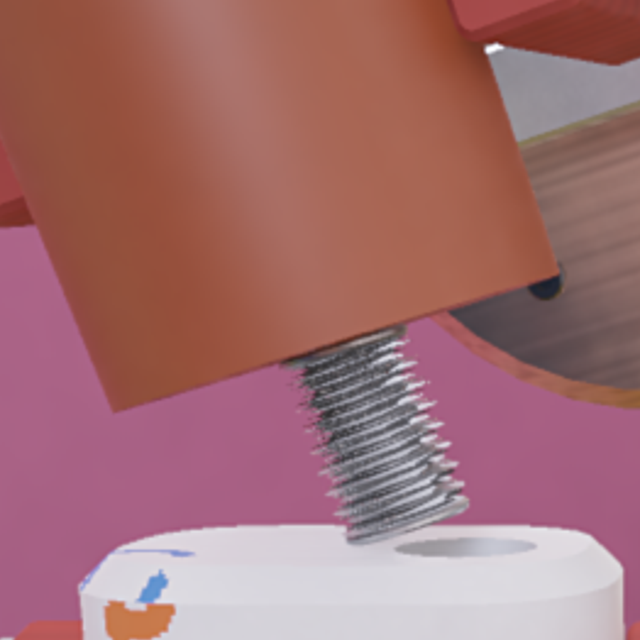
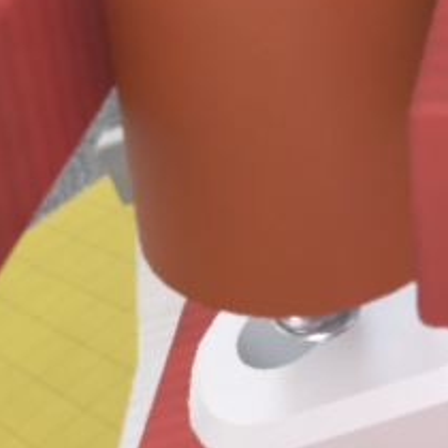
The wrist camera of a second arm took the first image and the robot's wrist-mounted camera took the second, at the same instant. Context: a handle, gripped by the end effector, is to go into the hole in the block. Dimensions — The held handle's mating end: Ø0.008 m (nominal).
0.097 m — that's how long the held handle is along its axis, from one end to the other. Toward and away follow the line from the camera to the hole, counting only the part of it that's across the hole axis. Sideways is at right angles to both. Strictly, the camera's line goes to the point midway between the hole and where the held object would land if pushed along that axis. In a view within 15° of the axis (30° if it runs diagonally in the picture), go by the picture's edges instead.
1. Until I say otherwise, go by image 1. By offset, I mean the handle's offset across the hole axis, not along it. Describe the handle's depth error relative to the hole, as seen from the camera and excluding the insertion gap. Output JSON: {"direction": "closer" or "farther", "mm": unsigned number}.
{"direction": "farther", "mm": 1.2}
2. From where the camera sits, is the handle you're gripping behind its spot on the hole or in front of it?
Behind
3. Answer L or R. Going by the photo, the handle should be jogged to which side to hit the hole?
R
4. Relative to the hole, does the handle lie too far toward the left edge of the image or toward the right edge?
It lies too far toward the left edge.
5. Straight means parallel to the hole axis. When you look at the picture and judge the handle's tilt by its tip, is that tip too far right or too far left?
The tip is too far right.
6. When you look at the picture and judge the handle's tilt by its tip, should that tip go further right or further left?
The tip should go further left.
